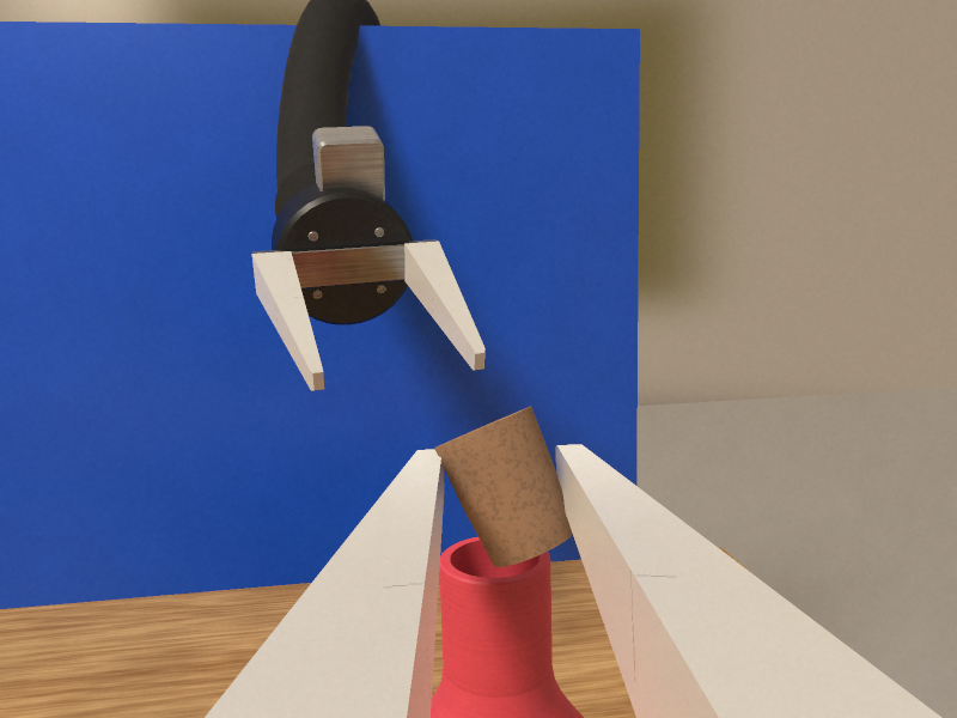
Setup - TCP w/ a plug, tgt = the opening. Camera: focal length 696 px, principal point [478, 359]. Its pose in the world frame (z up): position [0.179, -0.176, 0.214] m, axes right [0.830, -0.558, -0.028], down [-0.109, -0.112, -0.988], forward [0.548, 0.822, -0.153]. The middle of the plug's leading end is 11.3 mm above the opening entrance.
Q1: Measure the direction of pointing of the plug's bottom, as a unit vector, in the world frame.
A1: [0.19, -0.39, -0.90]

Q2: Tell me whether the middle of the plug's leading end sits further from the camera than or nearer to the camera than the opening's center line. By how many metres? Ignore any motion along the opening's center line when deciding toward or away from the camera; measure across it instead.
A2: 0.020 m nearer

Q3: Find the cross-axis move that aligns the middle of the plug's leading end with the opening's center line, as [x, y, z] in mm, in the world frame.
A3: [5.6, 21.0, 0.0]

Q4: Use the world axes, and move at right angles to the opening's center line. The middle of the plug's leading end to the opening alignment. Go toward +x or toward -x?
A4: +x

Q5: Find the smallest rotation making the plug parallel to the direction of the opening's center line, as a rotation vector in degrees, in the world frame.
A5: [23, 11, 0]

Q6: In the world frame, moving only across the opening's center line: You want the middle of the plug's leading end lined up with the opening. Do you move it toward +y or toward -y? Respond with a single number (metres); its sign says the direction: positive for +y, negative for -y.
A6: +0.021

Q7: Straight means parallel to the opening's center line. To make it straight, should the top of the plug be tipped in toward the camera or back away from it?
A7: It should be tipped 13 degrees in toward the camera.

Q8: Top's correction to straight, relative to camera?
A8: 13° toward the camera.

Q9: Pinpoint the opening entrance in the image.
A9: [494, 557]

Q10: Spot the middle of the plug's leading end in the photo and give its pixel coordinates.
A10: [534, 546]

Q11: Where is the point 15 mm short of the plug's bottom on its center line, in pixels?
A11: [501, 471]

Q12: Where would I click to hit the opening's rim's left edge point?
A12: [450, 557]

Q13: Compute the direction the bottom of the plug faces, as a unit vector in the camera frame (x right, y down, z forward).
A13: [0.39, 0.92, -0.08]

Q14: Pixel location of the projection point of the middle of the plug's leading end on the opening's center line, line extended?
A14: [493, 507]

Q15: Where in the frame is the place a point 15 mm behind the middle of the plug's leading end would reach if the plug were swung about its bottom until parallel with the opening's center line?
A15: [532, 468]

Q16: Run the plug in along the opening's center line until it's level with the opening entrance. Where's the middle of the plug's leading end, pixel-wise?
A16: [535, 604]
